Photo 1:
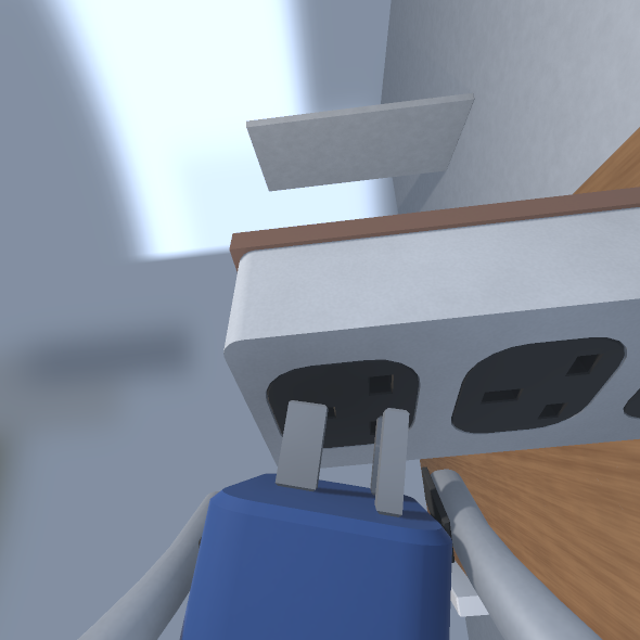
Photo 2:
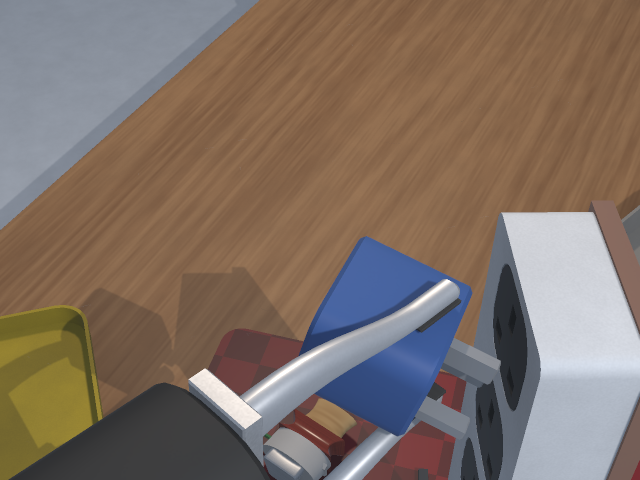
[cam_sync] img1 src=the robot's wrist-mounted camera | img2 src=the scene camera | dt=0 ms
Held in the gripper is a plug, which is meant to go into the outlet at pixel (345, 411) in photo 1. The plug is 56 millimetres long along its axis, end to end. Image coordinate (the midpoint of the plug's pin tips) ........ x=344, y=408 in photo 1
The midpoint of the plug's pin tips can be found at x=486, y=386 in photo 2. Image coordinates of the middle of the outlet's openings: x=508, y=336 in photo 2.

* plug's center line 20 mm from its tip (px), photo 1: x=331, y=514
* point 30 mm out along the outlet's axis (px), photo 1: x=357, y=539
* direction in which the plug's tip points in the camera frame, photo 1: [0.14, -0.94, 0.31]
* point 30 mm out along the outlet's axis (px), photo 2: x=416, y=337
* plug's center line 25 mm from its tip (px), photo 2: x=413, y=350
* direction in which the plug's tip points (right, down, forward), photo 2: [0.89, 0.44, -0.12]
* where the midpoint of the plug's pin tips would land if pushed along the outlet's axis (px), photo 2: x=520, y=386
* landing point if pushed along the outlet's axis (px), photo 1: x=340, y=367
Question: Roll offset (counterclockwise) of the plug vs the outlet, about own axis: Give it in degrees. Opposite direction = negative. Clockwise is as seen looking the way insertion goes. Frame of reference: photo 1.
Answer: -2
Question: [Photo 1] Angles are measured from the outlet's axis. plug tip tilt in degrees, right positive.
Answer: 13
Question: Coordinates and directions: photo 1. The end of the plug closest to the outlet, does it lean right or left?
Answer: It leans right.
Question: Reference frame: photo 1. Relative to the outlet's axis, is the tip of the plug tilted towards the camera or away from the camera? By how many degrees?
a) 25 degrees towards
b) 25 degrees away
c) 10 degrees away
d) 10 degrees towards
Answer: a
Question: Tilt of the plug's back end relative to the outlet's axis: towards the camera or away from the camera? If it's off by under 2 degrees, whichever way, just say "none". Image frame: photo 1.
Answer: away
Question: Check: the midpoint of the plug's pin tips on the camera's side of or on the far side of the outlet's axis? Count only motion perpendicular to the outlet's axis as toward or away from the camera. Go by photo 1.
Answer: camera's side
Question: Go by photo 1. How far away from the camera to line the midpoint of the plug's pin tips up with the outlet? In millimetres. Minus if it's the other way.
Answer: 20.2
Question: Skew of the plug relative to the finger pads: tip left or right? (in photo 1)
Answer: right
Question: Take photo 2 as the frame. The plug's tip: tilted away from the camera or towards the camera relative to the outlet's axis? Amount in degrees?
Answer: 5 degrees towards
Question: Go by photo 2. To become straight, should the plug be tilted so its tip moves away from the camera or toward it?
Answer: It should be tilted so its tip moves away from the camera.
